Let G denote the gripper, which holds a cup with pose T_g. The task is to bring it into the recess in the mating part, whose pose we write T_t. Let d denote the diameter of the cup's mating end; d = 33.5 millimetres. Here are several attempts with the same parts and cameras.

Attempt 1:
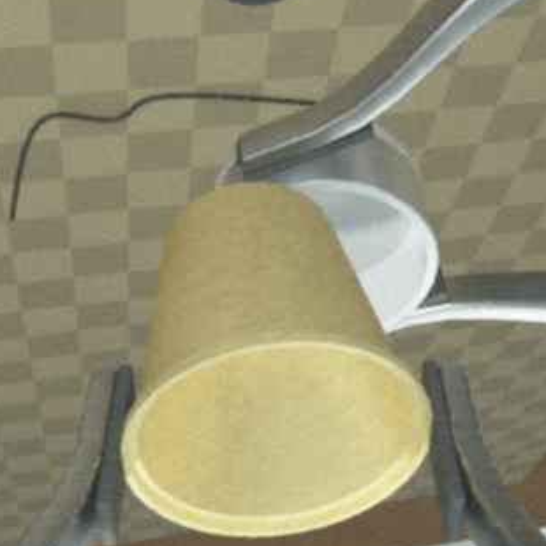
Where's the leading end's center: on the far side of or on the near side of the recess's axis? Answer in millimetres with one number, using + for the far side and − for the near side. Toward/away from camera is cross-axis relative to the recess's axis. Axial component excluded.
-18.1
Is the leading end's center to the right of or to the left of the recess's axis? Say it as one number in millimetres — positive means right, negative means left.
-15.3
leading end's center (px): (249, 247)
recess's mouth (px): (324, 268)

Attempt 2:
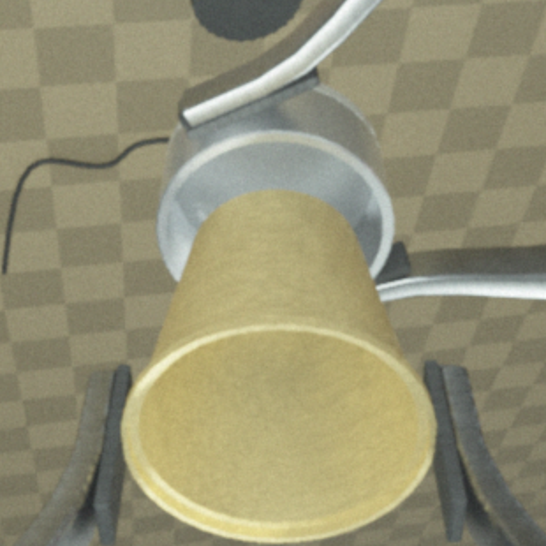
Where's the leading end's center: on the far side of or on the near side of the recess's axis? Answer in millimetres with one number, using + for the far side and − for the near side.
0.0
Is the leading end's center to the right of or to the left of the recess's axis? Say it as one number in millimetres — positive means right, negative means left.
0.0
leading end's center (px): (275, 258)
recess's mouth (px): (274, 233)

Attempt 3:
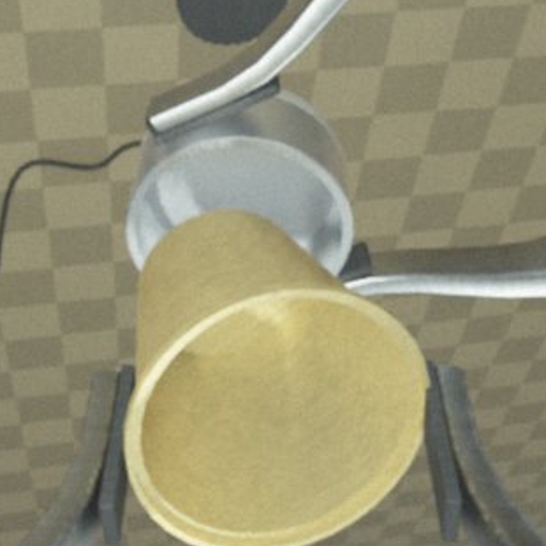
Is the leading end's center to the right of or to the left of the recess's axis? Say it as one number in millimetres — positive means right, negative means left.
-3.4
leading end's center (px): (220, 284)
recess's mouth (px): (239, 234)

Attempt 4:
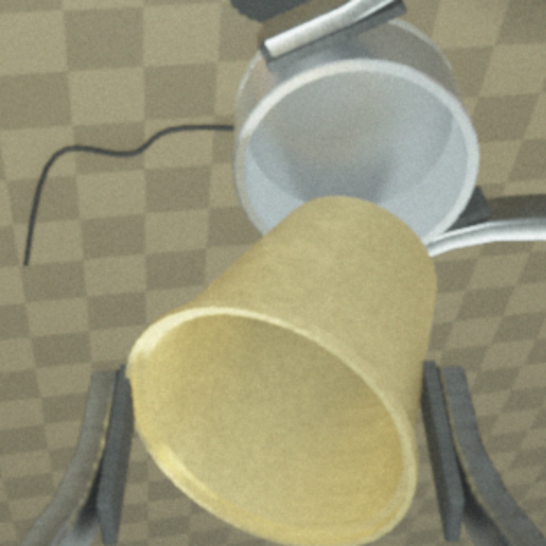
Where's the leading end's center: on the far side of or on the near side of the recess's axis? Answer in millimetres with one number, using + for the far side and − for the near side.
15.0
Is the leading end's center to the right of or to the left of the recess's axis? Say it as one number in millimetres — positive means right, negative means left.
-3.2
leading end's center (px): (352, 269)
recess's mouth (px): (355, 170)

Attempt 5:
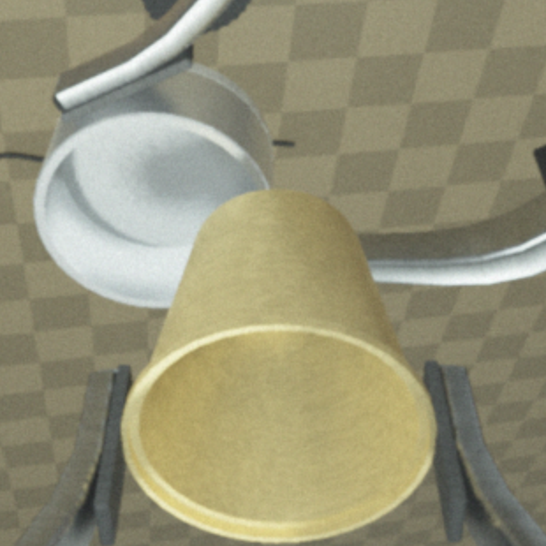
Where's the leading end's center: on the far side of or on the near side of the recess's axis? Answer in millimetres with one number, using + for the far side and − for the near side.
1.9
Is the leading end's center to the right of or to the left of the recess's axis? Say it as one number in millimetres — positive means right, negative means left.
25.1
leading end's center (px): (276, 258)
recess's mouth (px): (154, 217)

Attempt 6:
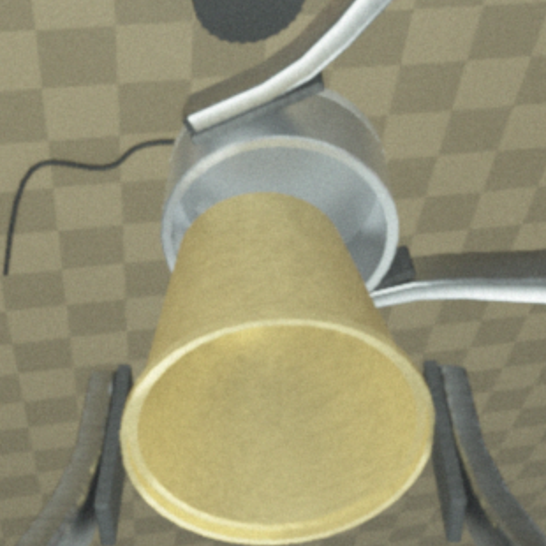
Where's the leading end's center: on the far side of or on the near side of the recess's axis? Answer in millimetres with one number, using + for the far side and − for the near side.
-0.1
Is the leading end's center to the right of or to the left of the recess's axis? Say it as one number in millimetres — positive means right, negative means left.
-3.7
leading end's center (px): (261, 262)
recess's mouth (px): (279, 238)

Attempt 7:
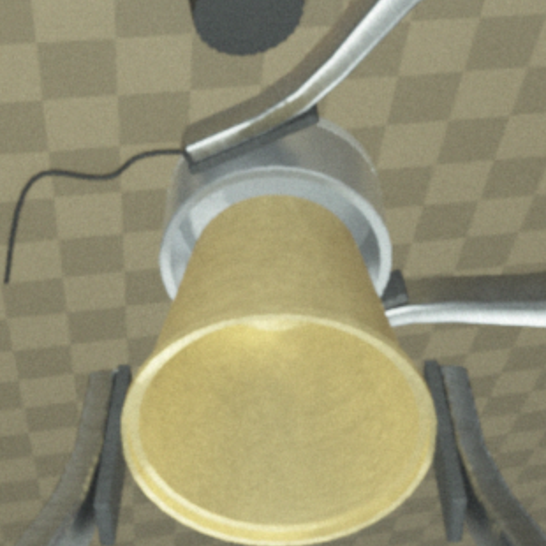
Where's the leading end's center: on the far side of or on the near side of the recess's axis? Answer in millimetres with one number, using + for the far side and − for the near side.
-7.0
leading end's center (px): (275, 265)
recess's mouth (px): (275, 264)
